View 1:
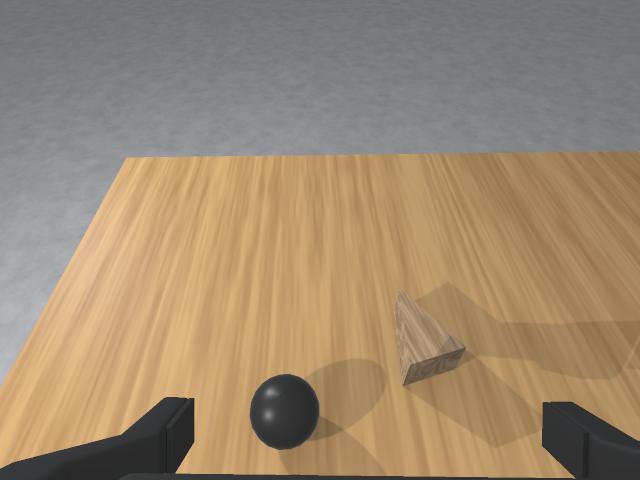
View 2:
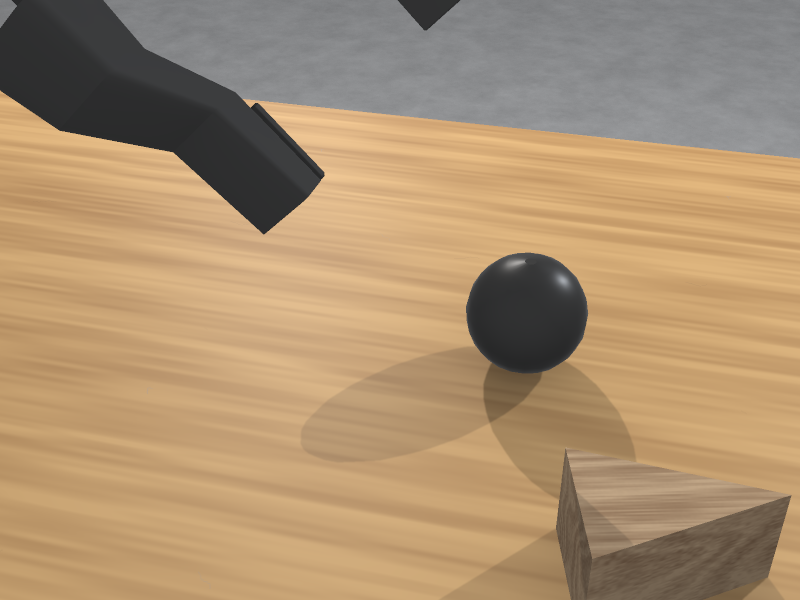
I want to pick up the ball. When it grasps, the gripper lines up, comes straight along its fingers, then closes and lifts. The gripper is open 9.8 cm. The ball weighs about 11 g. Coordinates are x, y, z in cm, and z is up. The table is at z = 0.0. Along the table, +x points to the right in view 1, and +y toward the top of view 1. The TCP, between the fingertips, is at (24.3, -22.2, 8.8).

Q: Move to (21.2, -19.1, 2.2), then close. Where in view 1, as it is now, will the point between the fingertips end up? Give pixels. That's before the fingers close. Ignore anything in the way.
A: (281, 404)

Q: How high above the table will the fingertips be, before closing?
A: 2.2 cm

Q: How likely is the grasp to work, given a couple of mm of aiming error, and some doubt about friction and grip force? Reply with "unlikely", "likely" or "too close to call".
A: likely

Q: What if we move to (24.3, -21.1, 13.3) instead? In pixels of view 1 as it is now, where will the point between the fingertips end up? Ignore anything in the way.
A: (381, 295)

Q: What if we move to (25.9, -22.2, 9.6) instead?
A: (430, 411)

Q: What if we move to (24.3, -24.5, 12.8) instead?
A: (400, 477)

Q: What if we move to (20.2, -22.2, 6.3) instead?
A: (237, 449)

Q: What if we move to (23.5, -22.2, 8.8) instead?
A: (337, 421)

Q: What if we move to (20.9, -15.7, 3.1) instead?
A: (279, 329)
